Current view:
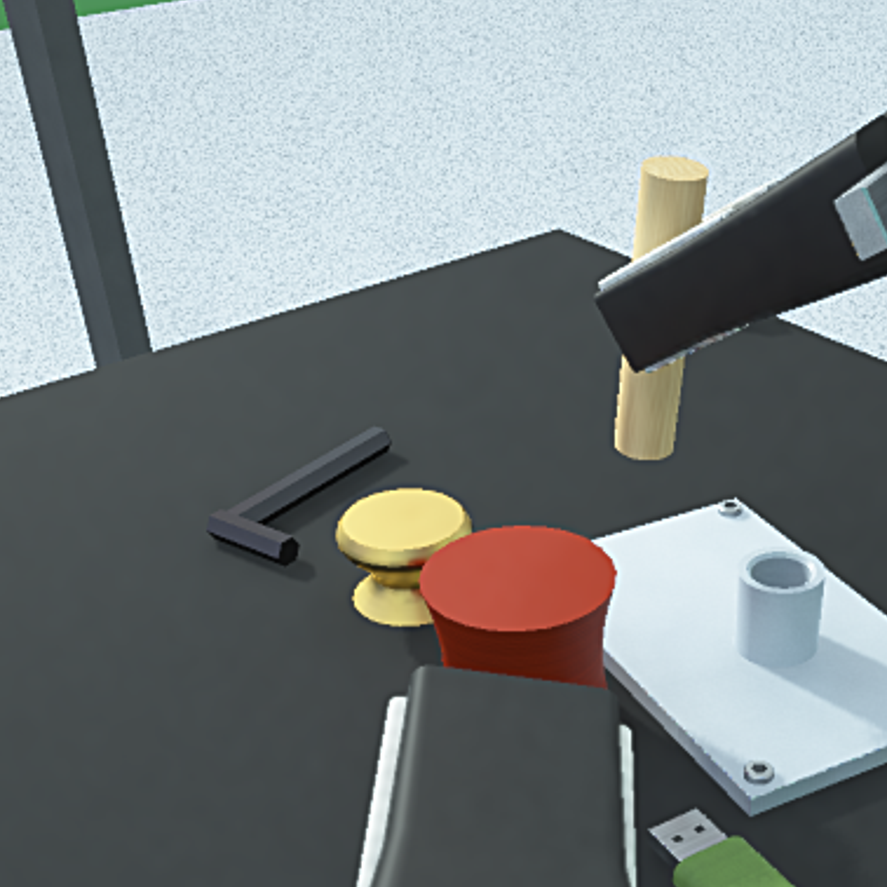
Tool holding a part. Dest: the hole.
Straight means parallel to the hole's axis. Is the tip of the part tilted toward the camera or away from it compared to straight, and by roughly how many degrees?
Away from the camera, 2°
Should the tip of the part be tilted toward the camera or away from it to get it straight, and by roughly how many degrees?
Toward the camera, 2°
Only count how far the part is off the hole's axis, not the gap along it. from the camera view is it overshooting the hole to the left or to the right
to the left
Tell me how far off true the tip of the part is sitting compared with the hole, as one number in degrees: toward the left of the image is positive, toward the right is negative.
6°
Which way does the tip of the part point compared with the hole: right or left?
Left
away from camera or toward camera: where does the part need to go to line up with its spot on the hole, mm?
toward camera, 16.6 mm
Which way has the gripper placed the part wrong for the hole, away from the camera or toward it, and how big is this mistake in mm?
Away from the camera, 16.6 mm.
